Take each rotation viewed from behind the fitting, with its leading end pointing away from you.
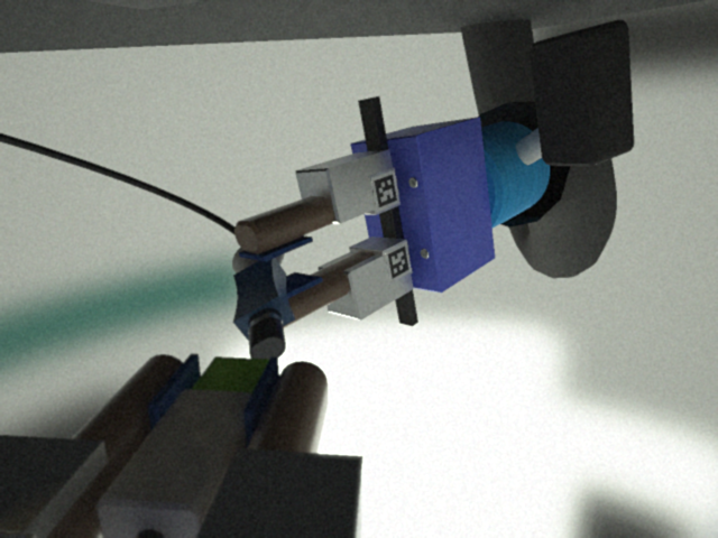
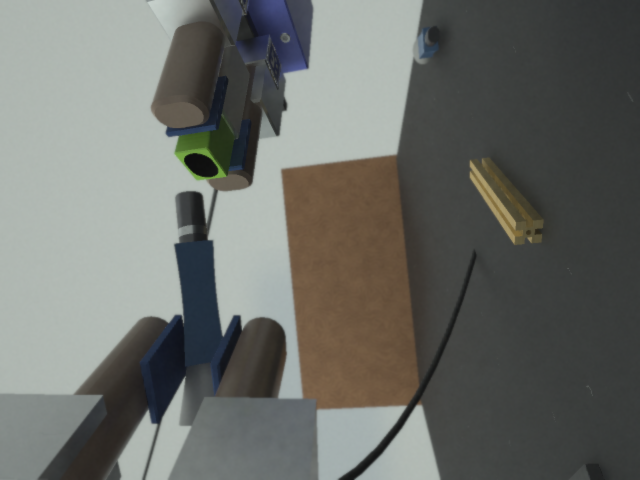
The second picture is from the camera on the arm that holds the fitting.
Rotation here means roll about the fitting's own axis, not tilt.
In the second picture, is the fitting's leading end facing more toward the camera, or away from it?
Away
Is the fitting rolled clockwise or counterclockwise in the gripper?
Clockwise
